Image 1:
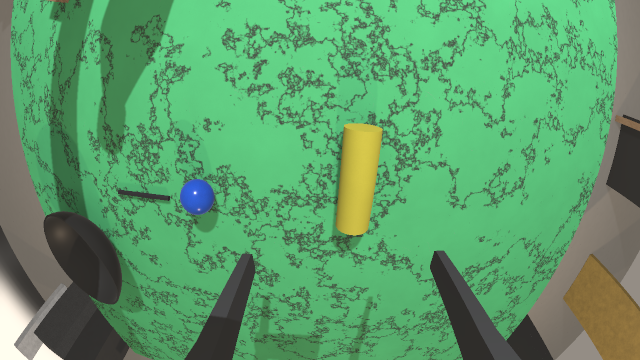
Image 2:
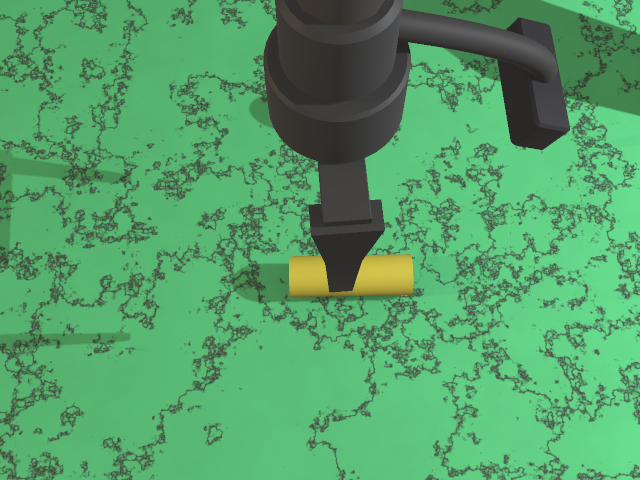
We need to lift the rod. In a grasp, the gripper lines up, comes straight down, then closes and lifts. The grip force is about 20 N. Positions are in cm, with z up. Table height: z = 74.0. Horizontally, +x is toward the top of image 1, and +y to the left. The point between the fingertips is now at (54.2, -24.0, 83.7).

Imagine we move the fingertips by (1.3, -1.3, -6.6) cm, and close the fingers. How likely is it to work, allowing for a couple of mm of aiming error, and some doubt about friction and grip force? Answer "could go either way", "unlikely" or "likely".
unlikely
